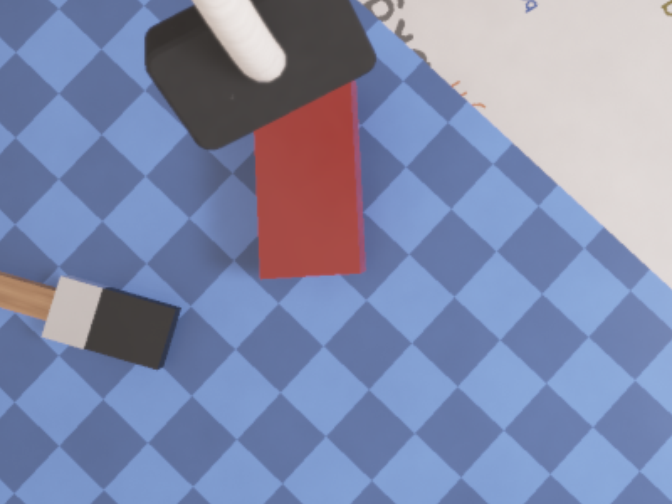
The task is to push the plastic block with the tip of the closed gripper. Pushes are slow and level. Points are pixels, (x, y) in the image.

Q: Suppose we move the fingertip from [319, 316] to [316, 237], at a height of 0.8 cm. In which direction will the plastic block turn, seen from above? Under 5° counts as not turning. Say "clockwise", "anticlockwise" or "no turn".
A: no turn
